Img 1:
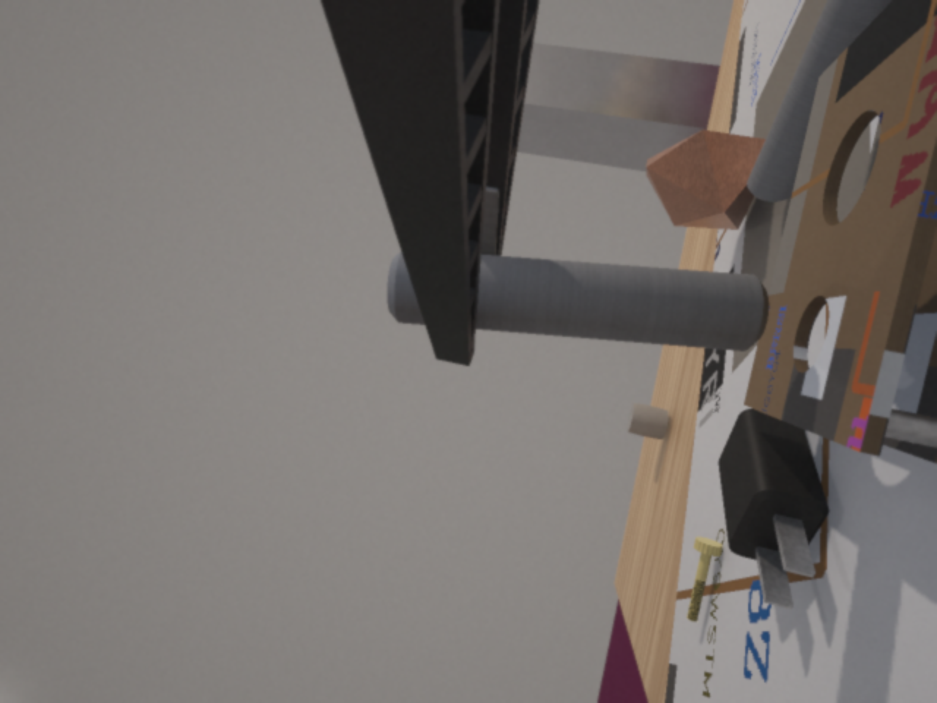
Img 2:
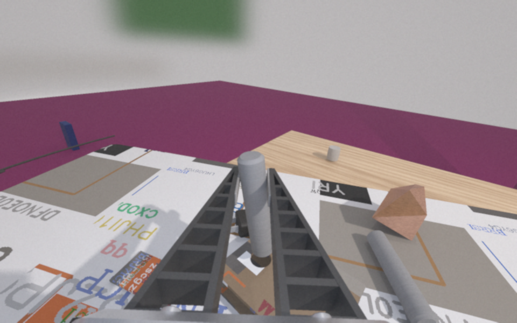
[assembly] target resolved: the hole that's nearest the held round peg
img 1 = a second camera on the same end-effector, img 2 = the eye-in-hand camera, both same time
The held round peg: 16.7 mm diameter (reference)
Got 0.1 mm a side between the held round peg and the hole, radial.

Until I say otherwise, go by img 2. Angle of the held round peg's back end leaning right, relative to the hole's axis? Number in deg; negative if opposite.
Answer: -9

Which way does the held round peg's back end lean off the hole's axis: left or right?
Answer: Left

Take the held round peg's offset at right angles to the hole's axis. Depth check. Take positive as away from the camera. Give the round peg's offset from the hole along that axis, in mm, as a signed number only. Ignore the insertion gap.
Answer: -2.1

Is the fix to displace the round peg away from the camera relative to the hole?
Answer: Yes

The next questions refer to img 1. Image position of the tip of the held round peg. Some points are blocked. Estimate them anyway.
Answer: (756, 313)

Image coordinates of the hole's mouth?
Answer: (810, 334)

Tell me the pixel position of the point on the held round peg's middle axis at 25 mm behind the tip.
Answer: (639, 304)

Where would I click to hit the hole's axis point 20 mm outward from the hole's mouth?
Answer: (714, 316)

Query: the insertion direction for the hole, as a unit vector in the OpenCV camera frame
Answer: [0.97, 0.20, -0.16]

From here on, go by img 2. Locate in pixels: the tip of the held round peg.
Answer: (262, 249)

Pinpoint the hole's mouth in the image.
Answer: (260, 258)

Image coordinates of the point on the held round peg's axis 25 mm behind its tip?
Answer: (259, 224)

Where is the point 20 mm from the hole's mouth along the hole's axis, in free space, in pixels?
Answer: (262, 239)

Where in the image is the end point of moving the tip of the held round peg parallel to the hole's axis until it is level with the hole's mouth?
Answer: (261, 260)

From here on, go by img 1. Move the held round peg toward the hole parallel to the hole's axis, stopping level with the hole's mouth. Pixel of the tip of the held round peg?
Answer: (814, 324)

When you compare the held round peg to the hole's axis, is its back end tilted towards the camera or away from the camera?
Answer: Towards
